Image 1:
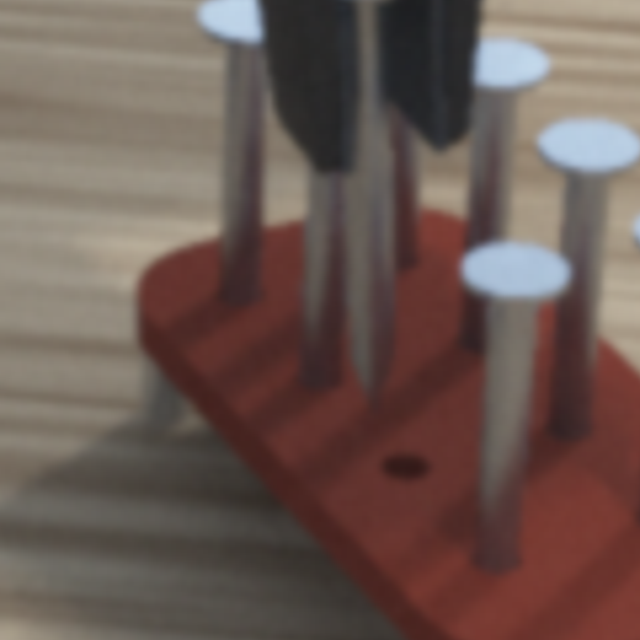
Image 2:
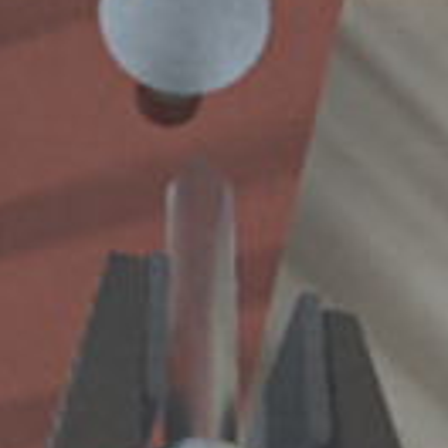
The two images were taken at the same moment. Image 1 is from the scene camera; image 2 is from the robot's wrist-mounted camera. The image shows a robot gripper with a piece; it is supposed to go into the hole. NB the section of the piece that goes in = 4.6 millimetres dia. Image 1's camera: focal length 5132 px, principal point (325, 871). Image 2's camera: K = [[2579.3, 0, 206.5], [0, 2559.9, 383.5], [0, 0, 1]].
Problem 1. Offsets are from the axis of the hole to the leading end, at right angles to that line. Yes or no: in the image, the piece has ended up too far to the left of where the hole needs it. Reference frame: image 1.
Yes

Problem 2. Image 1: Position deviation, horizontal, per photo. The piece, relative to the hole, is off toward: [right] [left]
Left

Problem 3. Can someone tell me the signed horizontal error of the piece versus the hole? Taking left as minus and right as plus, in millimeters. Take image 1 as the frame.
-3 mm

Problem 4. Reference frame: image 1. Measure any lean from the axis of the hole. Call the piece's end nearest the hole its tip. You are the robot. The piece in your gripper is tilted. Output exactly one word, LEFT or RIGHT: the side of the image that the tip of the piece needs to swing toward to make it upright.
LEFT

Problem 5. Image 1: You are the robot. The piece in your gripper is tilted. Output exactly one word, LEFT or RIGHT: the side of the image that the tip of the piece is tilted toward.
RIGHT

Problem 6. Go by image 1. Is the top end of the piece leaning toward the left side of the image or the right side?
Left side
